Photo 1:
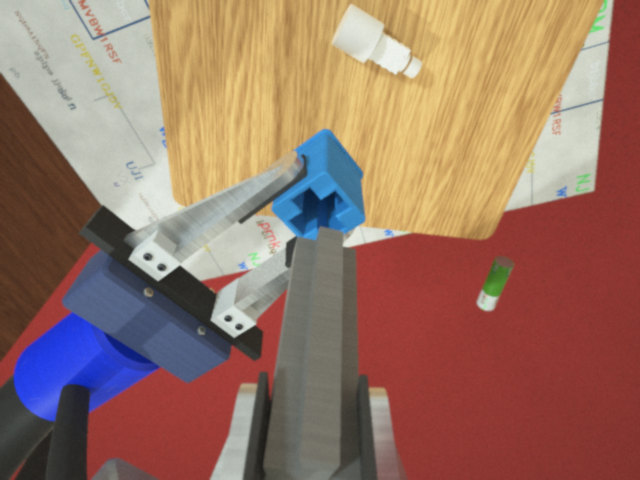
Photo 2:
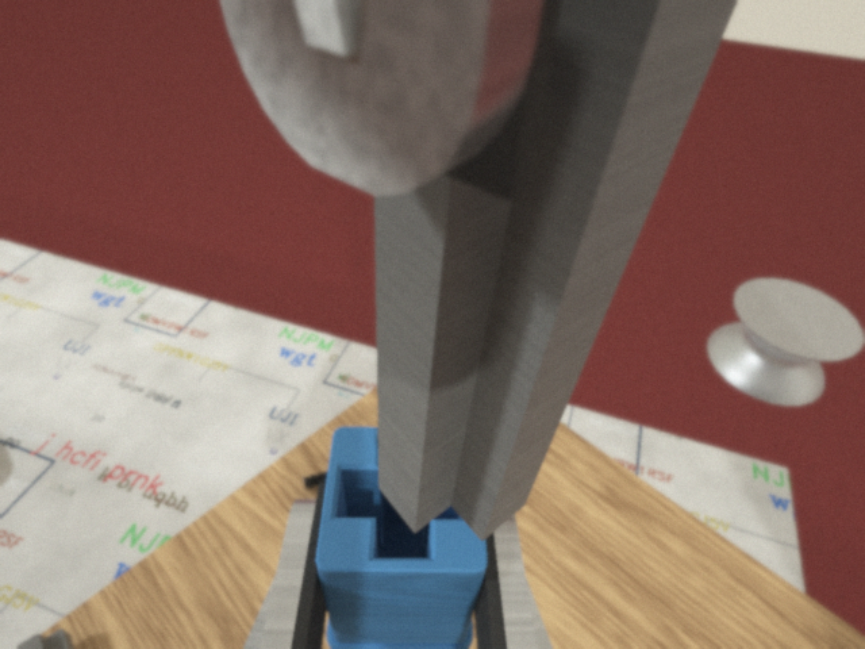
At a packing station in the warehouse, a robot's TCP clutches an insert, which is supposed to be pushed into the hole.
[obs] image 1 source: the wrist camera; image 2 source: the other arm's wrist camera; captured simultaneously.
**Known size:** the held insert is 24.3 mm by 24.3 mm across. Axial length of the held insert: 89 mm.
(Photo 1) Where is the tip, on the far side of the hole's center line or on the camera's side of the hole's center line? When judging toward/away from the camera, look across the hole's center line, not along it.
Far side

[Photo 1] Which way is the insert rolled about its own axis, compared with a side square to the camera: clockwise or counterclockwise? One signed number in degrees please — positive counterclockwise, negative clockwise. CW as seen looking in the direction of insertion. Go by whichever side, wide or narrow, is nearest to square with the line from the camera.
-11

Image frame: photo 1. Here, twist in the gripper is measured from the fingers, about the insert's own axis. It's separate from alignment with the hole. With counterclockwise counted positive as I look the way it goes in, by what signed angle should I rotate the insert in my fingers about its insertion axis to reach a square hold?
12°

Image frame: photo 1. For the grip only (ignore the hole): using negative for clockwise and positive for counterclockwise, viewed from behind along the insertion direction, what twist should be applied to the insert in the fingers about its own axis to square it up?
12°

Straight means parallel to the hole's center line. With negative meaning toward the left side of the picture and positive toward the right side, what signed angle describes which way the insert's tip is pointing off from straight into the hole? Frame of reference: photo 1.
+2°

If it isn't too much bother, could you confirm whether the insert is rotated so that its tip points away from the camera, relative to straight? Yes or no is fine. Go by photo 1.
No

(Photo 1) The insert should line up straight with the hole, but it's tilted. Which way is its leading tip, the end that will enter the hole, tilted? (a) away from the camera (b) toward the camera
b

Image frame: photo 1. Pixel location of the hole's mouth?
(318, 215)

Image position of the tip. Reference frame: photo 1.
(324, 249)

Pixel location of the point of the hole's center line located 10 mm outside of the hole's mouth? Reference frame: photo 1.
(318, 228)

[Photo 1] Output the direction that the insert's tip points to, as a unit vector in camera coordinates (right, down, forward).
[0.06, -0.64, 0.76]

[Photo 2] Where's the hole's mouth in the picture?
(403, 491)

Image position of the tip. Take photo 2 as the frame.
(453, 471)

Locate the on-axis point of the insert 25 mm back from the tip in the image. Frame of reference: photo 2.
(469, 382)

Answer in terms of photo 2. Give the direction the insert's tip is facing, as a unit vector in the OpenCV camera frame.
[-0.06, 0.68, 0.73]

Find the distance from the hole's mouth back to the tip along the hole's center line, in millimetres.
12.5

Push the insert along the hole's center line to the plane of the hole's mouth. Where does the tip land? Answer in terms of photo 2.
(448, 507)

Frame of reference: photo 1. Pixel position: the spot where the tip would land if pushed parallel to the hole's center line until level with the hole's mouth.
(324, 231)
